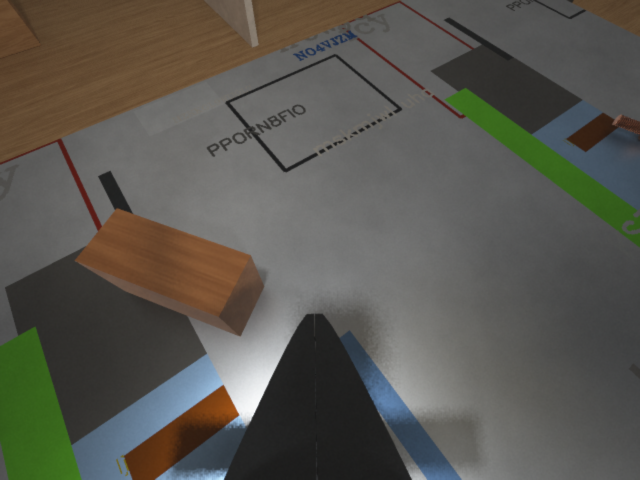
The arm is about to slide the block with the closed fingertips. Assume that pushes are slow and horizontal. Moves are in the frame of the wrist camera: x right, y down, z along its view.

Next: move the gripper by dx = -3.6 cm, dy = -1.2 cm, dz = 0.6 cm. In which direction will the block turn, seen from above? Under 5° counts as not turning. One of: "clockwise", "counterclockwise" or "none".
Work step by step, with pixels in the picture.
The push goes from [314, 325] to [239, 298].
In the picture, it goes mostly left.
The center of mass is at [181, 275].
The push's line passes through the center of mass.
Pushing left, through the center of mass, slides it with almost no turn.
Answer: none
